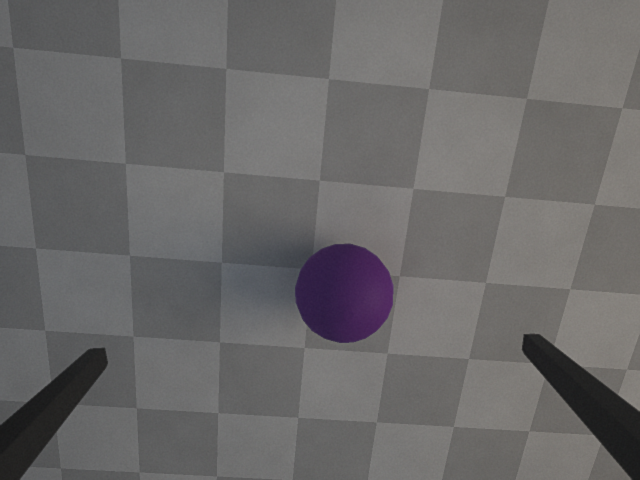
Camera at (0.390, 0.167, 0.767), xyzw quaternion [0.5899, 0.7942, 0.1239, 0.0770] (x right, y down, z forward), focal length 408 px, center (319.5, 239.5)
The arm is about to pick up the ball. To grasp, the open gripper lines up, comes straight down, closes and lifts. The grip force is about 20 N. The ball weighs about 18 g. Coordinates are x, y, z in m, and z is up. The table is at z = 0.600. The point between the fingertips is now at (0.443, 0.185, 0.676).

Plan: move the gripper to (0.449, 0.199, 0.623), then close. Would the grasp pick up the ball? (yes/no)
yes

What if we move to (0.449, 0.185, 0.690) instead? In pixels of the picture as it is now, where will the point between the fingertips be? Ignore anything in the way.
(309, 403)

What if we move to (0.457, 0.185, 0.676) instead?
(301, 394)

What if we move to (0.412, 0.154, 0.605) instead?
(263, 162)

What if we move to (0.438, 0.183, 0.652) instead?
(315, 290)

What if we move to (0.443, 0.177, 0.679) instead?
(288, 346)

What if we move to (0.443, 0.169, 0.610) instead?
(276, 250)

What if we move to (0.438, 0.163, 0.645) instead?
(254, 266)
